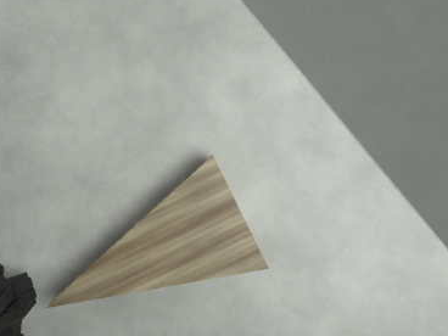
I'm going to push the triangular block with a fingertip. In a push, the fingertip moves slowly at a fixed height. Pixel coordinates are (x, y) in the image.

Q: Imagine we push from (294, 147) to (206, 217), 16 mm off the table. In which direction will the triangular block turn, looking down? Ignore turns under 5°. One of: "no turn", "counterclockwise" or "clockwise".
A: no turn
